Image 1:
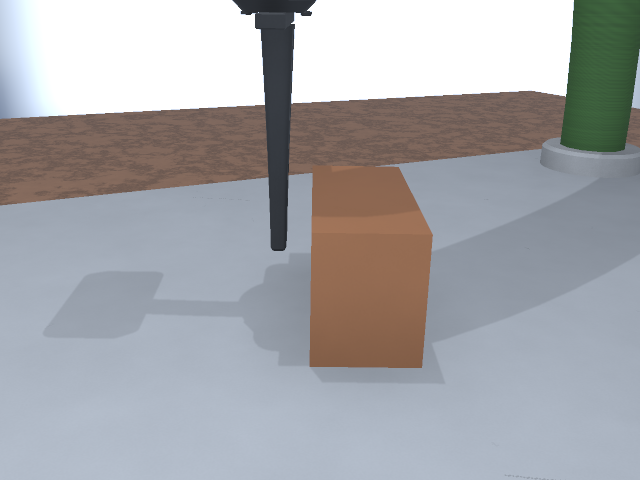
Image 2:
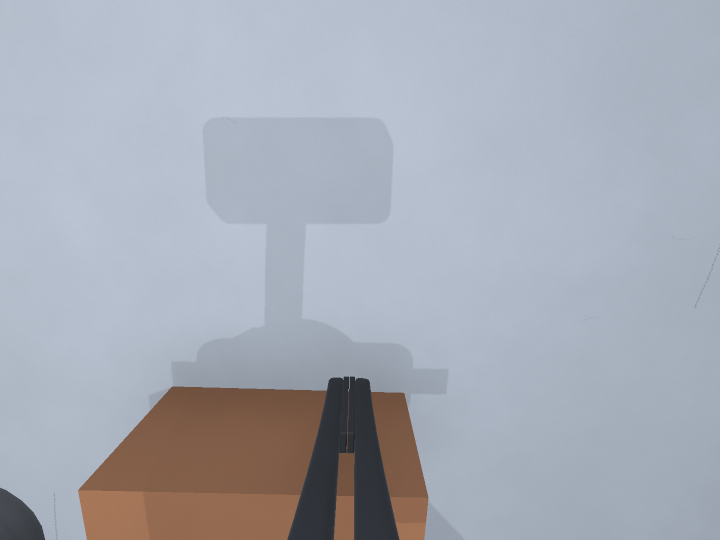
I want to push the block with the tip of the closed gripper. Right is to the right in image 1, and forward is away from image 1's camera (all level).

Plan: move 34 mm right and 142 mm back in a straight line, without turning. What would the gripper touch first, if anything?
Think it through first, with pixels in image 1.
Path of the gripper's tip: (279, 246) to (358, 401)
Height above the table: 22 mm to 22 mm
After 55 mm, a finger hits the block at (312, 204).
Answer: The block
